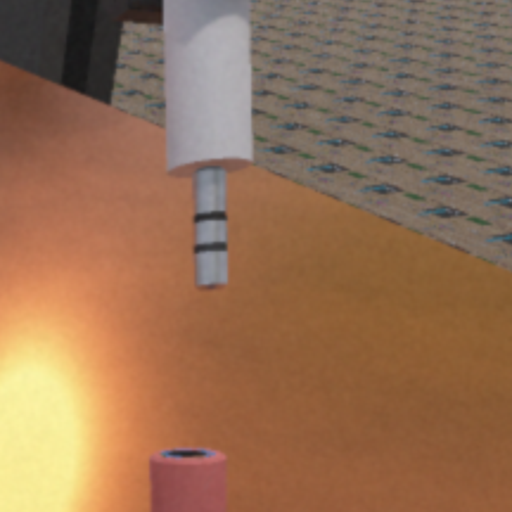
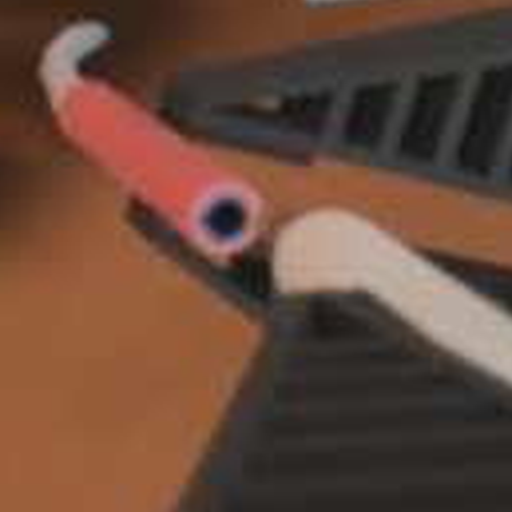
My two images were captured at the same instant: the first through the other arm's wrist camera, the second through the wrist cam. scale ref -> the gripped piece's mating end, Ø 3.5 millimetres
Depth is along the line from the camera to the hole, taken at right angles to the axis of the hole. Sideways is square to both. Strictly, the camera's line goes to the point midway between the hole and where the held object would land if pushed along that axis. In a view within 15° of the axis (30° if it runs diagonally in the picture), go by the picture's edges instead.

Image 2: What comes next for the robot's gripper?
Tilt the gripped piece's back end 7 deg right and 5 deg down in the image, pivoting on its tip. Move the gripped piece 3.8 mm right and 5.9 mm down in the image. Then push it straight in.
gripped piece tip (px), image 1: (211, 290)
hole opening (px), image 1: (187, 454)
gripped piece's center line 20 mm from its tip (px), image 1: (207, 115)
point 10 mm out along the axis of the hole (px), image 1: (186, 366)
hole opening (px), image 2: (226, 218)
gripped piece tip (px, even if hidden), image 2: (273, 221)
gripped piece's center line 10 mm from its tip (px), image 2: (312, 251)
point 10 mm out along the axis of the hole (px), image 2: (270, 252)
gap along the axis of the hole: 18.0 mm
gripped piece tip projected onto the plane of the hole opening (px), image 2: (193, 162)
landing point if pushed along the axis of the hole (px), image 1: (212, 443)
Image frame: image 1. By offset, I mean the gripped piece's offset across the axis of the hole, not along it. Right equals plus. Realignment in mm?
-2.6 mm
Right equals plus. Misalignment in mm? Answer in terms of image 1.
2.6 mm
